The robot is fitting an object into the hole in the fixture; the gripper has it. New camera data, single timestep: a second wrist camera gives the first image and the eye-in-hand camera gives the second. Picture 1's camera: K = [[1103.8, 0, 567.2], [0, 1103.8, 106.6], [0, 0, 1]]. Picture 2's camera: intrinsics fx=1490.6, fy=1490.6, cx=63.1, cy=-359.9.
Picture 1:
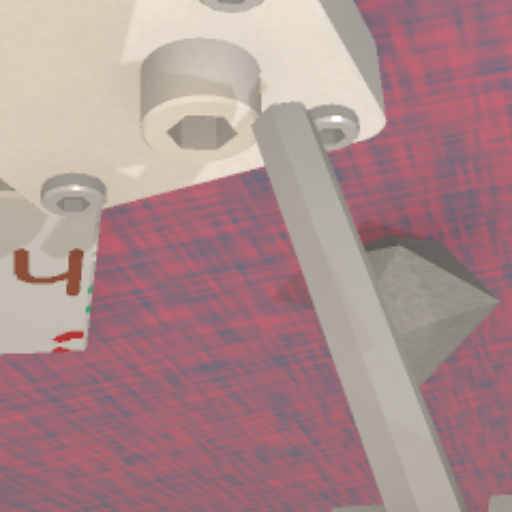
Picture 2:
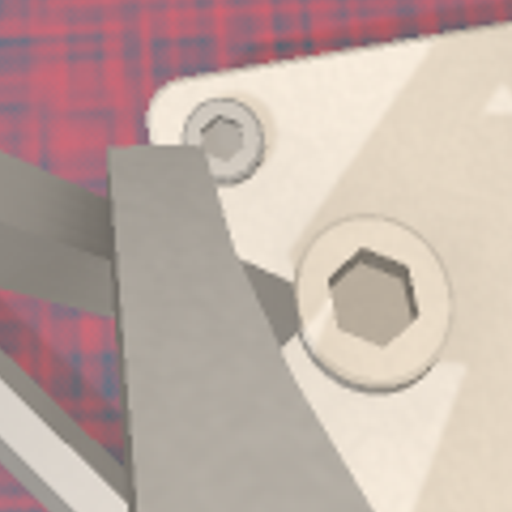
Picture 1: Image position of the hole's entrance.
[202, 133]
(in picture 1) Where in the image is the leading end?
[281, 118]
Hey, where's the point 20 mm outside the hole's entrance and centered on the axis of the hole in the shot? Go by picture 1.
[207, 334]
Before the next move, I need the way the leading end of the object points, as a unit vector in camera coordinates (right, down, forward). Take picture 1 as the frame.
[-0.42, -0.74, 0.53]
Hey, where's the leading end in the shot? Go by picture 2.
[262, 312]
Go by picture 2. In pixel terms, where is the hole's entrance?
[373, 297]
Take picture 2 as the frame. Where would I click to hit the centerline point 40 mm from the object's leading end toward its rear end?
[38, 233]
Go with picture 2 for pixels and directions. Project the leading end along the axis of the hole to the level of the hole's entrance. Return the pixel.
[262, 314]
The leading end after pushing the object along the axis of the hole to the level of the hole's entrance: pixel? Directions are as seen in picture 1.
[280, 112]
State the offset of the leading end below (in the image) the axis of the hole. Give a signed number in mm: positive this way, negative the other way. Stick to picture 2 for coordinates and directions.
+0.9
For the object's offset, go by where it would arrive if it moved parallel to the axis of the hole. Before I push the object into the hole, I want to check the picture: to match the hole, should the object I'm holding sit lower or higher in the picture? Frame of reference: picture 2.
higher
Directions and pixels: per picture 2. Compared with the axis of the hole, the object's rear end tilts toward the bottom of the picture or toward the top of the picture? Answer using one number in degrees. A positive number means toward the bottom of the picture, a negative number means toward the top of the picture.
+1
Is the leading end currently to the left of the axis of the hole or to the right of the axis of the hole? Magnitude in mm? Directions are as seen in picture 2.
left, 7.4 mm
